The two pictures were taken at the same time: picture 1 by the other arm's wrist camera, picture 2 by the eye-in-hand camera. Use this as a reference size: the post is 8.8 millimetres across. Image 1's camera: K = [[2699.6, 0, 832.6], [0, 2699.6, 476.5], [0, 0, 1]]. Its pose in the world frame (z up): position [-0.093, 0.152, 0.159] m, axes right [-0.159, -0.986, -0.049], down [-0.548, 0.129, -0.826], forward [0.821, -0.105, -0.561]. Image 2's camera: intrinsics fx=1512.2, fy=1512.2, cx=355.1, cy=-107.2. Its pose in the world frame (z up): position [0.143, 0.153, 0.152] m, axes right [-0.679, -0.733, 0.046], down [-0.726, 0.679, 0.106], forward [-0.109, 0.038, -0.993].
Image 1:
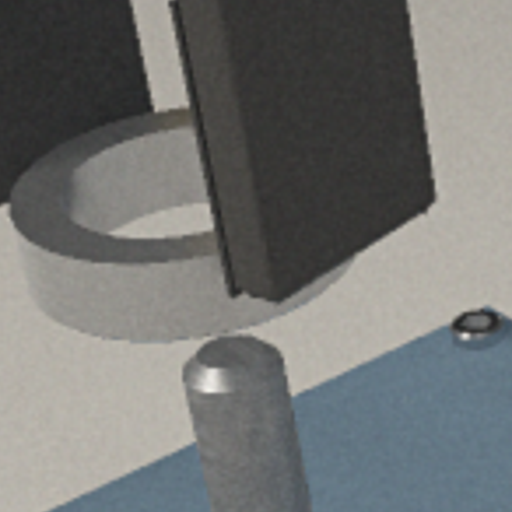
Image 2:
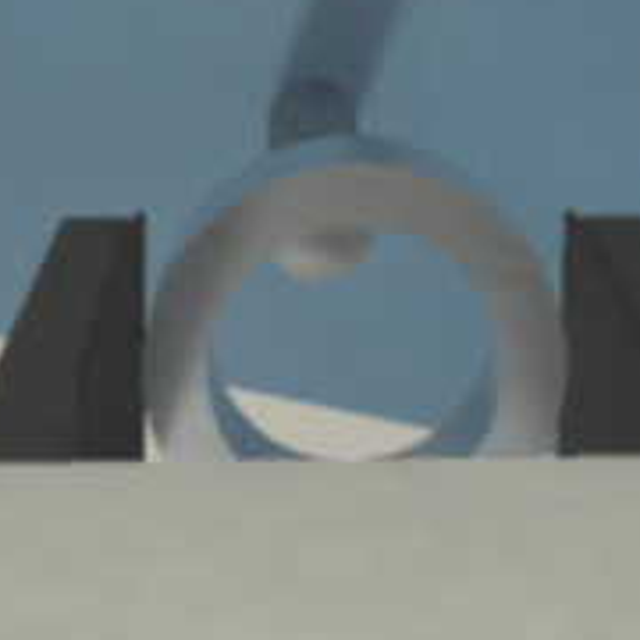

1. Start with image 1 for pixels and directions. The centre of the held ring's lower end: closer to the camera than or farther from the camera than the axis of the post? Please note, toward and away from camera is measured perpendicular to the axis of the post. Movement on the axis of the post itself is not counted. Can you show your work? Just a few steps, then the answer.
Image 1: leading end at [196, 257], post at [229, 351]
Image 2: leading end at [351, 327], post at [319, 231]
Let g be the gap along the axis, d the offset away from image 1's camera, and s the offset to the right in image 1
s ≈ -1.1 mm
In image 1 it looks 8.2 mm out along the axis: 0.87 g + 0.5 d = 8.2
In image 2 it looks 6.6 mm out along the axis: 0.32 g - 0.65 d - 0.69 s = 6.6
Solving: g = 11.4 mm, d = -3.4 mm
So: closer
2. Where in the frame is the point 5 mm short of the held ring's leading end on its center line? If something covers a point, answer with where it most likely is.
[185, 204]
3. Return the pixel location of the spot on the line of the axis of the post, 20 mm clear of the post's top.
[187, 144]
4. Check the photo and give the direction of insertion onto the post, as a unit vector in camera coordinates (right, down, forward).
[0.05, 0.83, 0.56]
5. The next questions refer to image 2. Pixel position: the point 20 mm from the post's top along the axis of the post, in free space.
[327, 335]
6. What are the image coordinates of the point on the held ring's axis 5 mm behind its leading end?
[354, 357]
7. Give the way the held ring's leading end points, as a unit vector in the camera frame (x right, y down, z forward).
[-0.05, -0.11, 0.99]
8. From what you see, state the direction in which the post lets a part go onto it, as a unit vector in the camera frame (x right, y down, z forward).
[-0.05, -0.11, 0.99]
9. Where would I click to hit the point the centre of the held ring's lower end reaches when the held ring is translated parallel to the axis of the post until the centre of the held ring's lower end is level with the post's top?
[344, 269]
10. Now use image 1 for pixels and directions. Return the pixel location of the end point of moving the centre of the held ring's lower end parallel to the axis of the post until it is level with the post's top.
[220, 373]
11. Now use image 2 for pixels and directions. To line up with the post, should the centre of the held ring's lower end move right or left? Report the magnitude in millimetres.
1.6 mm left
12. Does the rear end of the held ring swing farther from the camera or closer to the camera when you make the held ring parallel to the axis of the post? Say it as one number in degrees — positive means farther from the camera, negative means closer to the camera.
0
